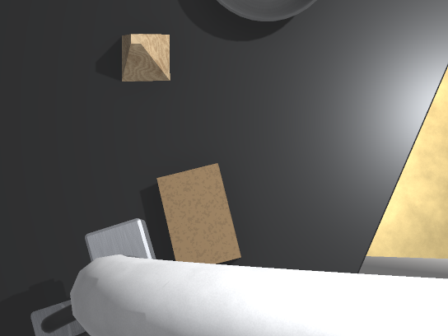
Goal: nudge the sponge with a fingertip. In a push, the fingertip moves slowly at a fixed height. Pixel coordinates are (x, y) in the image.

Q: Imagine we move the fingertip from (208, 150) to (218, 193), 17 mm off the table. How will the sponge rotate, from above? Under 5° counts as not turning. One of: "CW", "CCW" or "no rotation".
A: CW
